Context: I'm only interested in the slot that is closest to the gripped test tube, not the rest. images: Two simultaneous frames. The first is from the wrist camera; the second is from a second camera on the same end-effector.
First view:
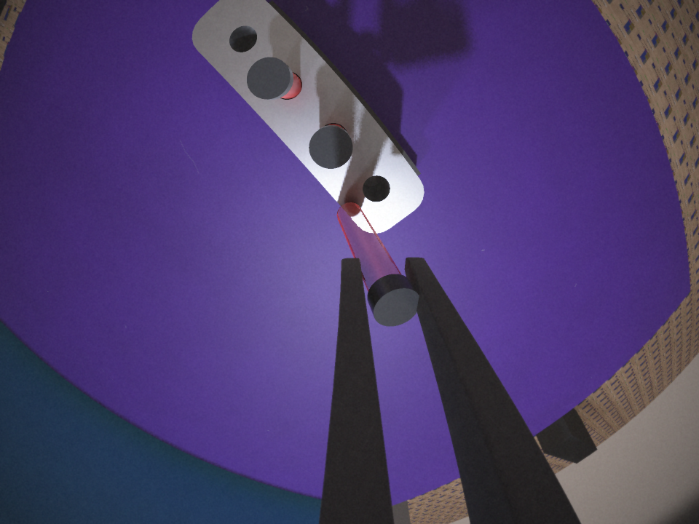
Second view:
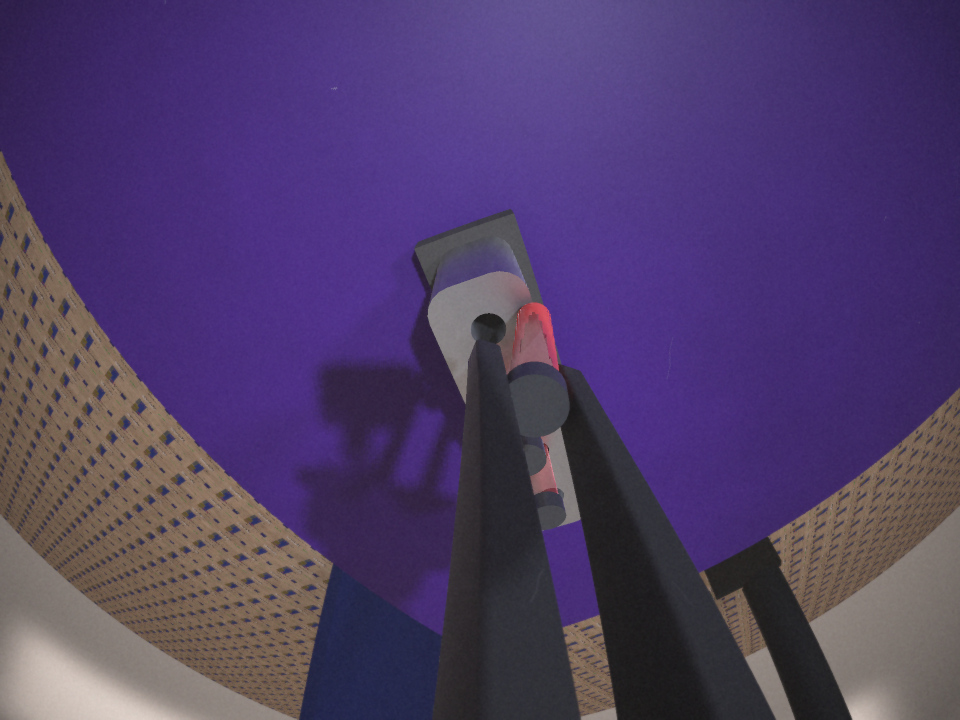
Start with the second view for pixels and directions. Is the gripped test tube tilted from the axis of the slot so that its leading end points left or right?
Right

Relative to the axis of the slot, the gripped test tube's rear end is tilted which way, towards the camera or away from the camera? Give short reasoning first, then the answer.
If it were straight, the gripped test tube would be seen about 24° from end-on
It's seen about 15° from end-on
Its rear end leans 24 - 15 = 9° towards the camera, so its leading end points away from the camera
Answer: Towards

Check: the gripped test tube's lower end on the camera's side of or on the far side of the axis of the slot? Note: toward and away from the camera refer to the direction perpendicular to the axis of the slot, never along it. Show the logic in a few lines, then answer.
The second view: leading end at (533, 318), slot at (488, 329)
The first view: leading end at (349, 213), slot at (376, 188)
Let g be the gap along the axis, d the offset away from the second view's camera, and s the offset to the right in the second view
s ≈ 14.7 mm
In the second view it looks -2.1 mm out along the axis: 0.42 g + 0.9 d - 0.12 s = -2.1
In the first view it looks 4.9 mm out along the axis: 0.28 g - 0.95 d + 0.16 s = 4.9
Solving: g = 3.0 mm, d = -1.8 mm
Answer: Camera's side

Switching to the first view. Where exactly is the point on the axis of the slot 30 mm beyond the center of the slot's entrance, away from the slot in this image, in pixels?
(386, 213)

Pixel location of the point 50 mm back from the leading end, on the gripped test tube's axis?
(386, 286)

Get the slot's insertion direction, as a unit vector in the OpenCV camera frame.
[-0.03, -0.48, 0.88]

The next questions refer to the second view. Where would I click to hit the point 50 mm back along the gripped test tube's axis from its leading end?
(534, 385)

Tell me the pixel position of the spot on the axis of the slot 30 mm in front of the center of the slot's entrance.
(493, 378)

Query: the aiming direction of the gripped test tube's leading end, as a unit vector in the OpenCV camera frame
[0.12, -0.36, 0.93]

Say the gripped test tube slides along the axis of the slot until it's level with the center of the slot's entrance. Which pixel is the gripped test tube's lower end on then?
(532, 314)

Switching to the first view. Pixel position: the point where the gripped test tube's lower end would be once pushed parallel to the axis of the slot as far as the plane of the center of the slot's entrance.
(348, 210)
